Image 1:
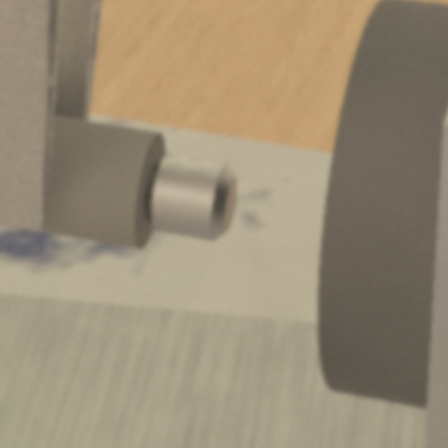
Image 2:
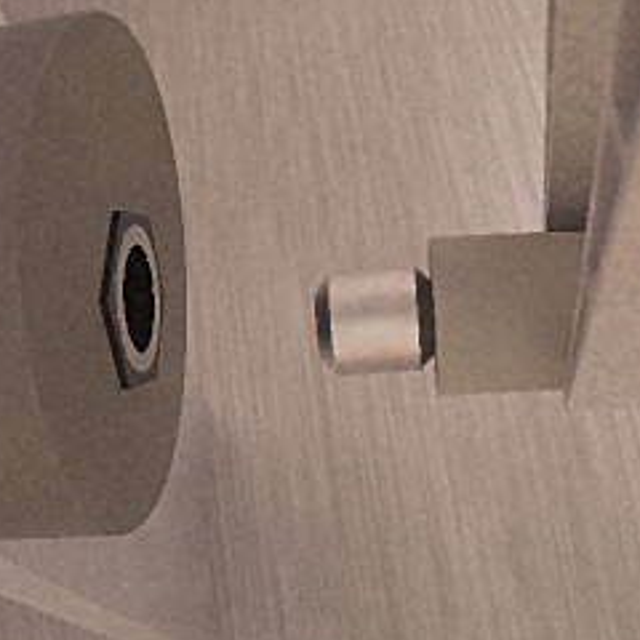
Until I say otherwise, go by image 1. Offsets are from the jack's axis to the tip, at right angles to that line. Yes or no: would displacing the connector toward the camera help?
Yes
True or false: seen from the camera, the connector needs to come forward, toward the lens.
True
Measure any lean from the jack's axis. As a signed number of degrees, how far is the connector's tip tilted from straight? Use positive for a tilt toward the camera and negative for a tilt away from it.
-3°
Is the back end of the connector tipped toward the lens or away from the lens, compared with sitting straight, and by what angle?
Toward the lens, 3°
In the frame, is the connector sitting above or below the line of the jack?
Below
